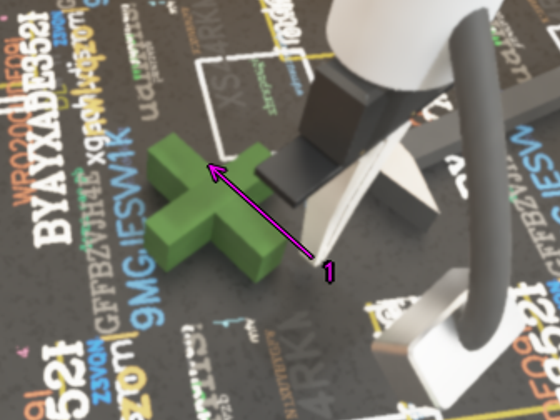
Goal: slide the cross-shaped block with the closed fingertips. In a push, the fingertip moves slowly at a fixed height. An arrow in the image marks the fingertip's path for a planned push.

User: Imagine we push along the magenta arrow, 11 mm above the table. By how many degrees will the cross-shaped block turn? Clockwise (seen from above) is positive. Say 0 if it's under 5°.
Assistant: -41
